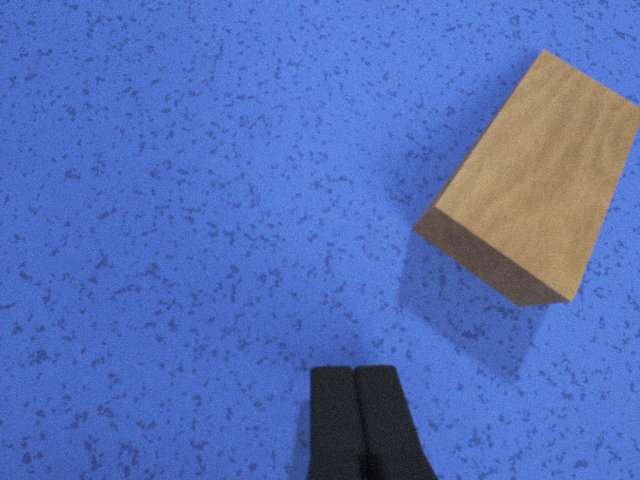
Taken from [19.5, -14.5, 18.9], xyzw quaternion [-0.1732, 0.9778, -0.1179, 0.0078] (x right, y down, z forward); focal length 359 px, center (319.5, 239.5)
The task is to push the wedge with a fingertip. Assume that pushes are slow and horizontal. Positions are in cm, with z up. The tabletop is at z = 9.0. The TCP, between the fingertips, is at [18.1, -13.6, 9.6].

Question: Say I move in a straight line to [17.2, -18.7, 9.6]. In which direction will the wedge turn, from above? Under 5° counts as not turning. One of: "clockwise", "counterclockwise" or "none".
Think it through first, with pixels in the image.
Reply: The push goes from [352, 381] to [440, 205].
In the image, it goes mostly up.
The center of mass is at [527, 183].
The push's line passes left of the center of mass.
Pushing up, left of the center of mass, turns it clockwise.
Answer: clockwise
